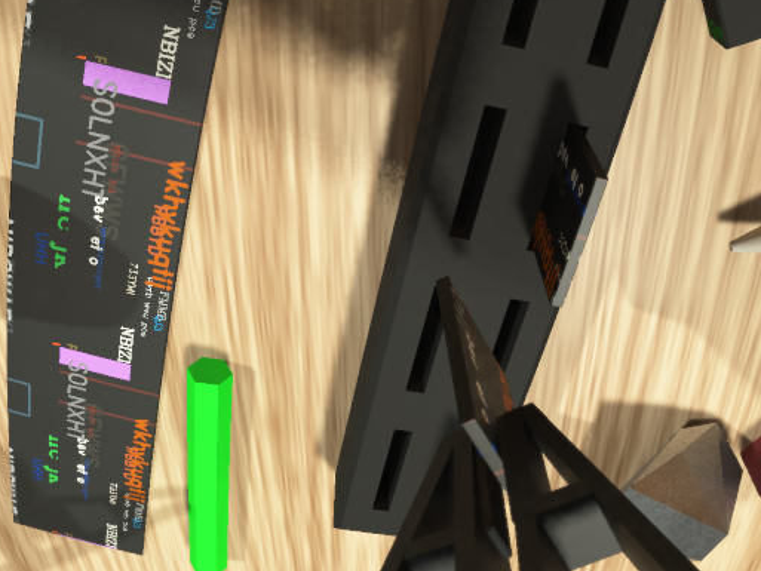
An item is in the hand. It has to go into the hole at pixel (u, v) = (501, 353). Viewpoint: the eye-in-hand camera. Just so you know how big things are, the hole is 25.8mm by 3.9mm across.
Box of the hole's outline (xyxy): [475, 298, 529, 403]
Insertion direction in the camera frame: [-0.06, -0.46, 0.89]
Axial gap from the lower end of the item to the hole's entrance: 23.4 mm
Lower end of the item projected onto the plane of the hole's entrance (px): (461, 257)
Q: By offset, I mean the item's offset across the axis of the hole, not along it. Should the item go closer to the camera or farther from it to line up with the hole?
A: Farther
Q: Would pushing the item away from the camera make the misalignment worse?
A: No
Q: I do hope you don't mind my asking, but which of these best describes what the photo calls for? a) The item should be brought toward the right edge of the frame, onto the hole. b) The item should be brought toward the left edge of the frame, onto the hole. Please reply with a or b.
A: a
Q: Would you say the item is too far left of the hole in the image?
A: Yes
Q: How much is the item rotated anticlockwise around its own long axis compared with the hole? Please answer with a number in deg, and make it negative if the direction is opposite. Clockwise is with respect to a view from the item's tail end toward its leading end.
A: +39
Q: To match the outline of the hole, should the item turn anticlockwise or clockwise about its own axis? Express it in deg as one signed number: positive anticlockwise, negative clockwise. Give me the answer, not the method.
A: -39
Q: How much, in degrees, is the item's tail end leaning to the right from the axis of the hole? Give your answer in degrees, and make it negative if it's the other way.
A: +2
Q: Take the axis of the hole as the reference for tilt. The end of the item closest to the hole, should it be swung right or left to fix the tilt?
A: It should be swung right.
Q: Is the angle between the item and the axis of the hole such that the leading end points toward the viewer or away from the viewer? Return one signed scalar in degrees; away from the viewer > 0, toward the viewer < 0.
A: -1
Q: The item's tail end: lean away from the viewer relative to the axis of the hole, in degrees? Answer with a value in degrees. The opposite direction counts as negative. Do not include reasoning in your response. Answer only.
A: +1
